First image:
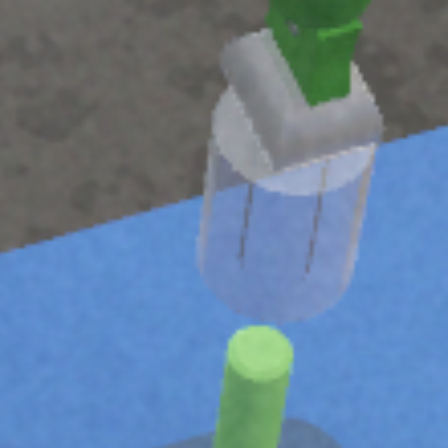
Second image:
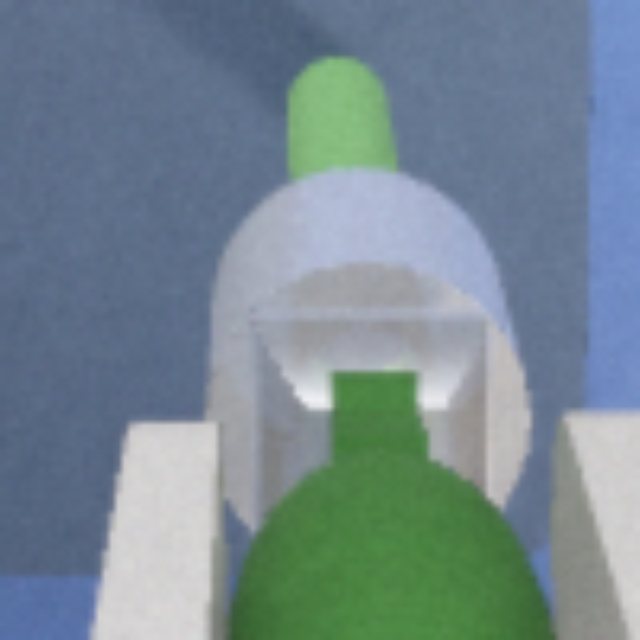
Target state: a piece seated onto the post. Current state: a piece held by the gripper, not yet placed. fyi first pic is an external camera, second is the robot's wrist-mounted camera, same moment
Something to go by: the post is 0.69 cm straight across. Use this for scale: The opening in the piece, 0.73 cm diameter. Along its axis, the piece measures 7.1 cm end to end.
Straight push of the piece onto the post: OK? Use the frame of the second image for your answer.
Yes. It's lined up and straight, so guide it straight on.
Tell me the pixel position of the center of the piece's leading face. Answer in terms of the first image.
[275, 259]
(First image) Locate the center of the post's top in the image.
[260, 348]
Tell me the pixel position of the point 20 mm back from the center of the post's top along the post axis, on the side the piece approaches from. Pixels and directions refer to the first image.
[278, 238]
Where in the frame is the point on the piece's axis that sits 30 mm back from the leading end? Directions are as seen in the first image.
[304, 76]
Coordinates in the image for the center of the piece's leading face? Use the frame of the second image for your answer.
[356, 308]
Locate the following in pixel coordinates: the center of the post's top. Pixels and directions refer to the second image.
[350, 239]
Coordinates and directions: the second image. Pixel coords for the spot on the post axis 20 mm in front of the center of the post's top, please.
[358, 325]
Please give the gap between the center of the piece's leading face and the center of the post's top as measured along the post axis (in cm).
1.64 cm
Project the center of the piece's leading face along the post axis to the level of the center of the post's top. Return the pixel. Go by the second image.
[350, 239]
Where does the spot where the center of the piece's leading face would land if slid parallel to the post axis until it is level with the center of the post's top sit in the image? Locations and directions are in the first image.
[260, 348]
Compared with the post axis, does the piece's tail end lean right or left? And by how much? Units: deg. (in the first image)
0°
